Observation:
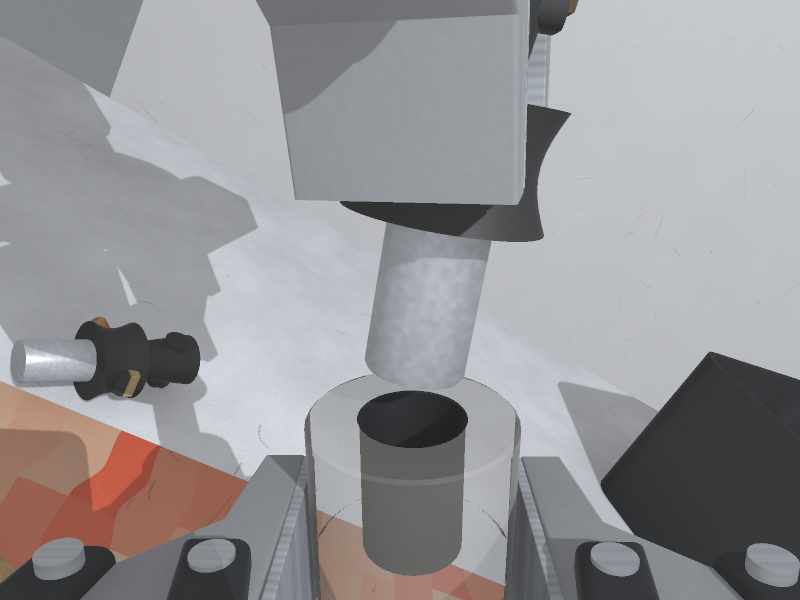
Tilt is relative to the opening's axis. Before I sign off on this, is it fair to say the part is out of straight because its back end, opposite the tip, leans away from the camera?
Yes
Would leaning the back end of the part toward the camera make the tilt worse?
No
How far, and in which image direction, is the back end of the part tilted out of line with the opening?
9° to the right
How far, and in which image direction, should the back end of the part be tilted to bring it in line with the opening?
9° to the left
